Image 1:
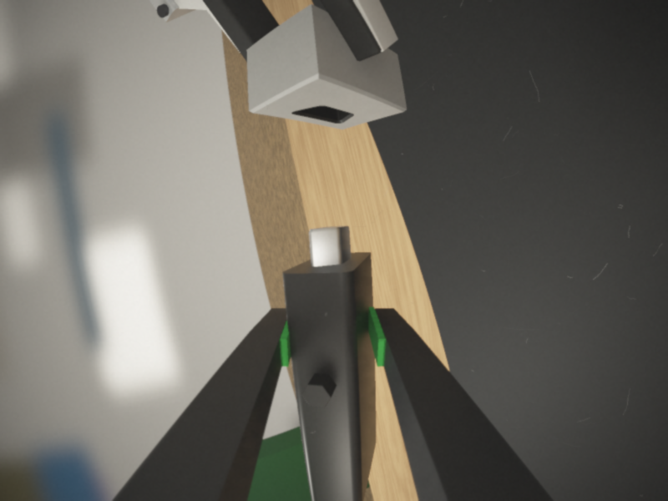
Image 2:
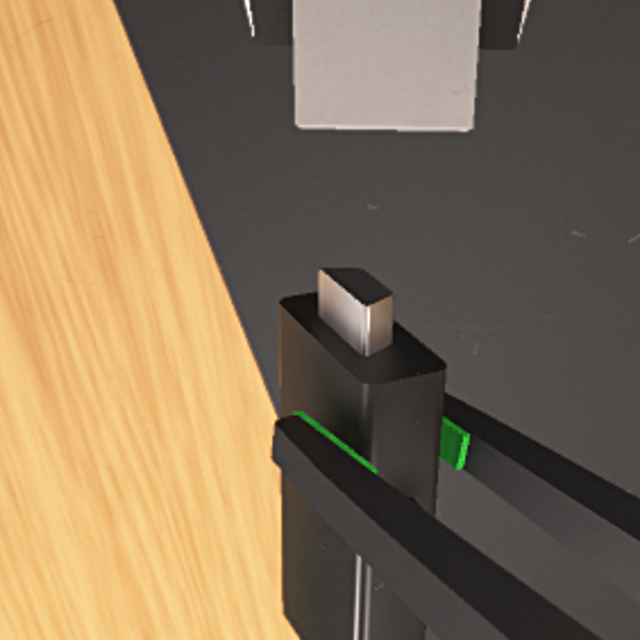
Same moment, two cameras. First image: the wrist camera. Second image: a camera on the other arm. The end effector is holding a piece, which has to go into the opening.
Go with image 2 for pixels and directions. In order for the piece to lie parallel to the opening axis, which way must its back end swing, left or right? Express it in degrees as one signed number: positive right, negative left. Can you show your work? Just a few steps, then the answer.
Tip at (359, 283)
50 mm back along its center line: (352, 534)
If it were straight, that would be at (357, 529)
The difference has a component of 5.5 px left
At about 5.4 px/mm, that's 5.5 / 5.4 = 1.0 mm
Its back end leans asin(1.0 / 50) = 1° that way, so its tip points right
=> 1
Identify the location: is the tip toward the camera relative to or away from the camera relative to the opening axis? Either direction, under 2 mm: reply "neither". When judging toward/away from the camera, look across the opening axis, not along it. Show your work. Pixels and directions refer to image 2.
Image 2: tip at (359, 283), opening at (361, 92)
Image 1: tip at (331, 227), opening at (327, 114)
Let g be the gap along the axis, d the offset away from image 2's camera, and s the offset to the right in image 2
s ≈ -0.1 mm
In image 2 it looks 29.4 mm out along the axis: 0.97 g - 0.26 d = 29.4
In image 1 it looks -1.8 mm across the axis (right is positive): 0.63 d + 0.77 s = -1.8
Solving: g = 29.6 mm, d = -2.7 mm
=> toward
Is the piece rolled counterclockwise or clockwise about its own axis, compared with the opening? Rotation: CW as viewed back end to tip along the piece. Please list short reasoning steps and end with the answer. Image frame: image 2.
Across its tip, its midline runs from (341, 286) to (378, 280)
Matched to the opening, that would run from (339, 282) to (380, 284)
So it's rolled about 28° clockwise
=> clockwise
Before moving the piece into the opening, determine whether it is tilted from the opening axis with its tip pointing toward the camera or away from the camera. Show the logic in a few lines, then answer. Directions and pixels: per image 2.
Tip at (359, 283)
50 mm back along its center line: (352, 534)
If it were straight, that would be at (357, 529)
The difference has a component of 5.3 px toward the camera
At about 3.36 px/mm, that's 5.3 / 3.36 = 1.6 mm
Its back end leans asin(1.6 / 50) = 2° that way, so its tip points away from the camera
=> away
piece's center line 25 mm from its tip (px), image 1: (337, 322)
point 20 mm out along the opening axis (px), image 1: (335, 188)
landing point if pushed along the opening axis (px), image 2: (361, 97)
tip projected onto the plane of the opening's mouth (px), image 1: (320, 112)
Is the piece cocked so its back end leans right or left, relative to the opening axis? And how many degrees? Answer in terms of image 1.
left, 2°
